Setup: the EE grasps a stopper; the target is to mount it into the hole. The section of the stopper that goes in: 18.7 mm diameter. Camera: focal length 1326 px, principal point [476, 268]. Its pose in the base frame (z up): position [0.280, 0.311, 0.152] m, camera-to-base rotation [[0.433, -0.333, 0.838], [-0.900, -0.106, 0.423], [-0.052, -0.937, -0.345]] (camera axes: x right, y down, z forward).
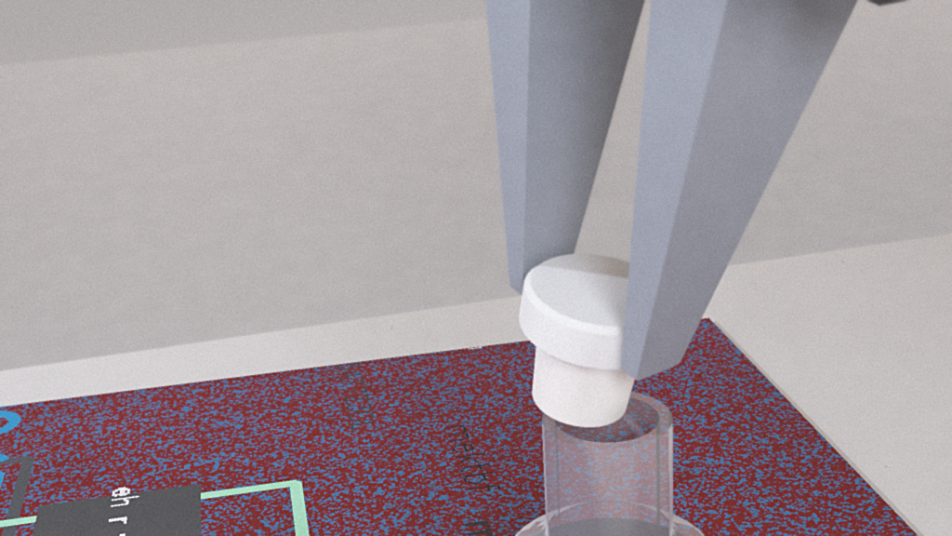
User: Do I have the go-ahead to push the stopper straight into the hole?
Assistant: No. Swing the stopper's top 10.0 deg left and 9.2 deg away from the camera, pivoting on its leading end. Shift the stopper 4.9 mm right and 1.9 mm towards the camera. Then slide it straight in.
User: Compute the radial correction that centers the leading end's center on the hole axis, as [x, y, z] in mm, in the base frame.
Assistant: [0.0, -5.3, 0.0]
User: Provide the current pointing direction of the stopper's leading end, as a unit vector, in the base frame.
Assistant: [0.08, 0.22, -0.97]
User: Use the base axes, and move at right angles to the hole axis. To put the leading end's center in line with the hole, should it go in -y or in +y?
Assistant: -y
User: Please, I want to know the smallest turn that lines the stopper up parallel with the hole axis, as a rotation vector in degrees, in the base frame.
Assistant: [-13, 5, 0]
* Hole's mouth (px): [606, 417]
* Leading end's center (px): [579, 398]
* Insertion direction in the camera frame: [0.05, 0.94, 0.35]
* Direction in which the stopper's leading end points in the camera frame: [-0.11, 0.86, 0.50]
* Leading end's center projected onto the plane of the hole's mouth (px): [579, 413]
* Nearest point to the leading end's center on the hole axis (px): [606, 402]
